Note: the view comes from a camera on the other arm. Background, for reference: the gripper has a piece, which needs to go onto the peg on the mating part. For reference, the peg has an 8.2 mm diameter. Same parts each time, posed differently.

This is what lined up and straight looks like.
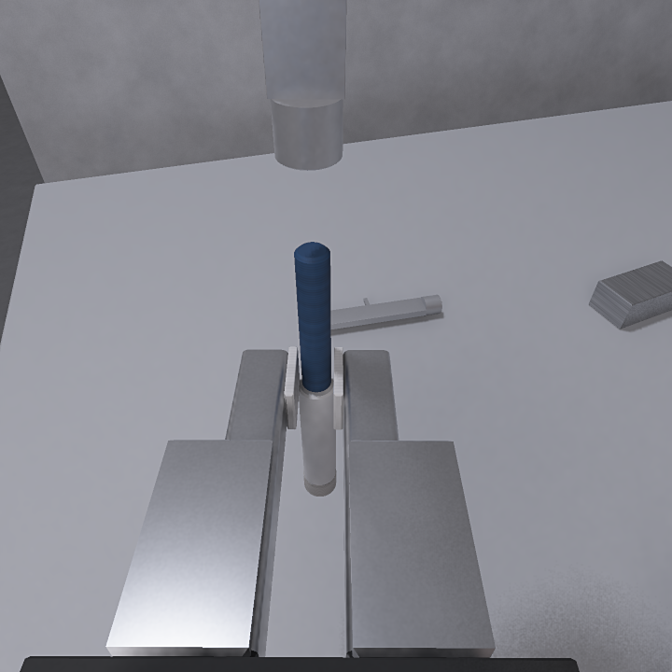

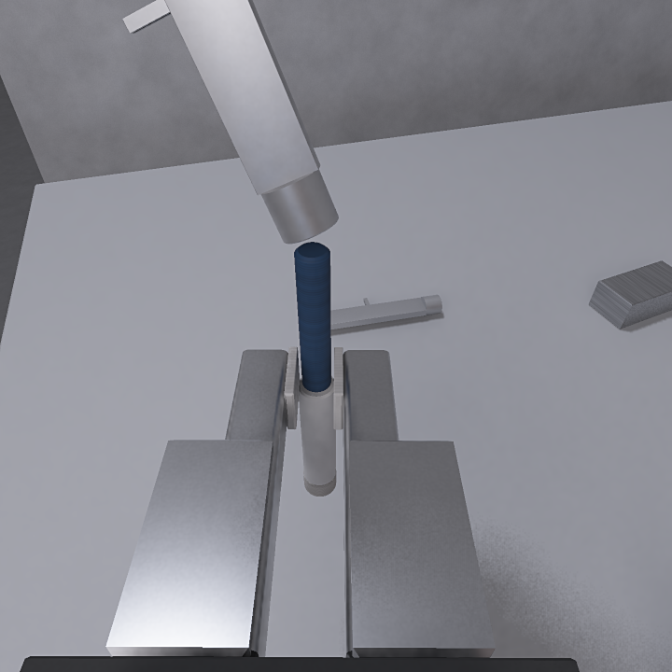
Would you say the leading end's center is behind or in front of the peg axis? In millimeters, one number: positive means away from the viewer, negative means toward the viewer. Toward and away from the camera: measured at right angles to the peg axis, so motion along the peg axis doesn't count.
0.0

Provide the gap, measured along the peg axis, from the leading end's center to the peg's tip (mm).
4.9

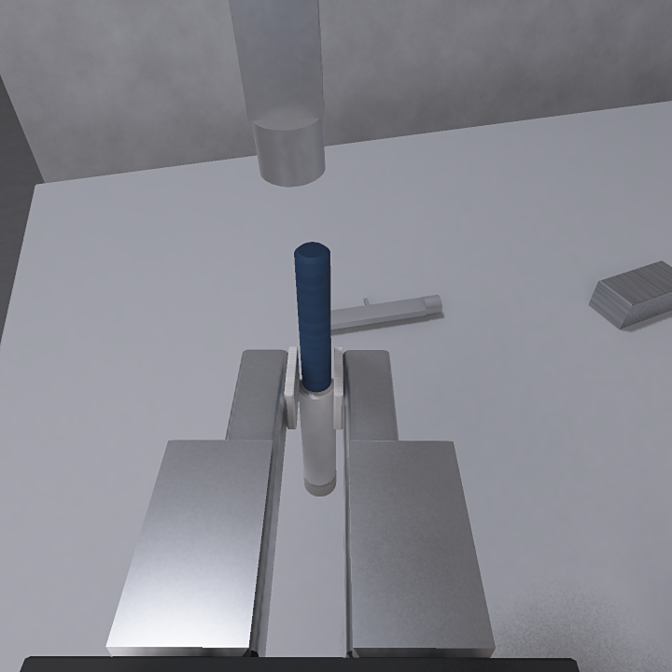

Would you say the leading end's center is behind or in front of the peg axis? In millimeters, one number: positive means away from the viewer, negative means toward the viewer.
1.5

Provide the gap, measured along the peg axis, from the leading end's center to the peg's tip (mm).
18.0
